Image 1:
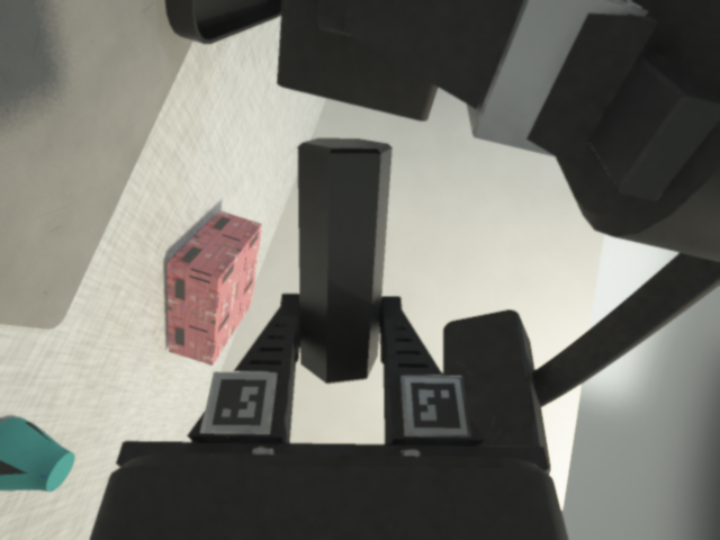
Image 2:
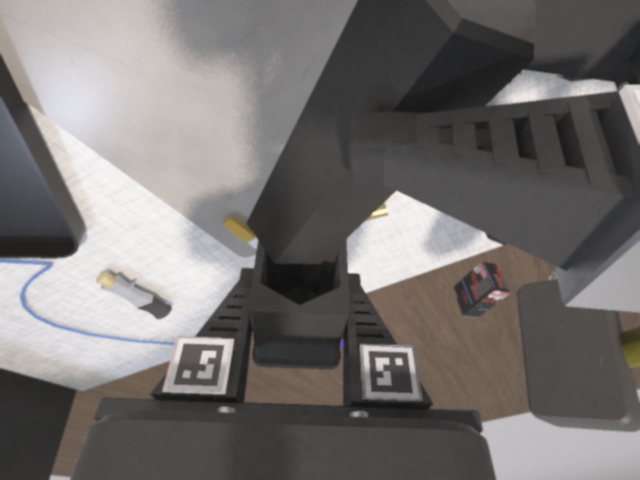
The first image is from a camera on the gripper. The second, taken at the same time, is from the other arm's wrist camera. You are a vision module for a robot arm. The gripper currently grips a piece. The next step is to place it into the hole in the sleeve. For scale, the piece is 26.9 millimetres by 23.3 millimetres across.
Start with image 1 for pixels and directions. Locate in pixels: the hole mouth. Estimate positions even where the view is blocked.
[359, 80]
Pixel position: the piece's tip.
[346, 142]
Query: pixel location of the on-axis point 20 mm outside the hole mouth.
[345, 154]
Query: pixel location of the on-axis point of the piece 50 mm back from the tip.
[341, 303]
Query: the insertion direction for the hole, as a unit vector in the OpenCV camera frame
[0.20, -0.71, -0.68]
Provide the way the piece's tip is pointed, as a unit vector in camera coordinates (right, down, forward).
[0.04, -0.92, -0.39]
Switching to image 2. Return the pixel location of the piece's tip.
[291, 227]
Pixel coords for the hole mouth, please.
[301, 265]
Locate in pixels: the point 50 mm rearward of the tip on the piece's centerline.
[382, 102]
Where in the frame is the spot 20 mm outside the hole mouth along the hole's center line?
[303, 225]
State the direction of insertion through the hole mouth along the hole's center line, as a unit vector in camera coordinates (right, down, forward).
[-0.07, 0.63, 0.78]
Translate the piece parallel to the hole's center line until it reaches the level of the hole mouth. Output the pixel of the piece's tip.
[291, 264]
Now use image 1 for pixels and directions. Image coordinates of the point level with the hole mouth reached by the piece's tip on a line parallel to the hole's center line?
[359, 75]
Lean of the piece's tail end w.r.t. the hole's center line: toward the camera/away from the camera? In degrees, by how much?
toward, 20°
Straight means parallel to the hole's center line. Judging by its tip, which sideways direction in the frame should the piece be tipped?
Right
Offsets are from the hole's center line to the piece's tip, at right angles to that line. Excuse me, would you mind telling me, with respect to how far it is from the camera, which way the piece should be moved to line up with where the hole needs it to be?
Nearer the camera
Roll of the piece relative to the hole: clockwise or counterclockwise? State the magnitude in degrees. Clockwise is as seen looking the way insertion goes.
clockwise, 17°
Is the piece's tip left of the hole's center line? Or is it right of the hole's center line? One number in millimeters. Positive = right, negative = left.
-0.3
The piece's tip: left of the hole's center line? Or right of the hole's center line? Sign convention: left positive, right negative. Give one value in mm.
0.3
